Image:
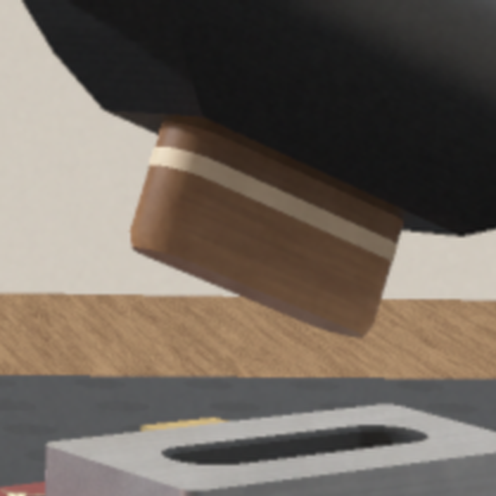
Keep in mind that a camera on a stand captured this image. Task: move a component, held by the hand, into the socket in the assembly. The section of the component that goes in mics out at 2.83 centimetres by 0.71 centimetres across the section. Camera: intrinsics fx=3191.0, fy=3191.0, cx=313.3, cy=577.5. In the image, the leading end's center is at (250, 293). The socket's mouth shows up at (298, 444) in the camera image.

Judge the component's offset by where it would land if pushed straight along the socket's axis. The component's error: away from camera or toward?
Away from the camera.

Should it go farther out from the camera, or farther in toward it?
Farther in toward the camera, 2 mm.

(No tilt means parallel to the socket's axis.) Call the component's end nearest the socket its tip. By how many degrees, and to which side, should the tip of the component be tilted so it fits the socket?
13.3° to the right

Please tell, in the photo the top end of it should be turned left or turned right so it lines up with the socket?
left

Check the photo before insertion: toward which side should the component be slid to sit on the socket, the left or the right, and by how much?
The right, 5 mm

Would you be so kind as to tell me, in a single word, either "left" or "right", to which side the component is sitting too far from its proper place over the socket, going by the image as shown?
left

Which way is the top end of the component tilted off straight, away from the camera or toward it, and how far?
Away from the camera, 17.0 degrees

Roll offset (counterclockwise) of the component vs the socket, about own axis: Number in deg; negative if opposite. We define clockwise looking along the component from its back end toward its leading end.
-2.3

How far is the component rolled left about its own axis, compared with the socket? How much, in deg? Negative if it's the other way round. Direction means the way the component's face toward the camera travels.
+2.3
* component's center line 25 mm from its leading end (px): (328, 34)
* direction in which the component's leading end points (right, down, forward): [-0.28, 0.96, -0.05]
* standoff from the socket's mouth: 13 mm
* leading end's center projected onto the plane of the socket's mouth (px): (242, 436)
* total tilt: 21.5°
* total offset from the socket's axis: 6 mm
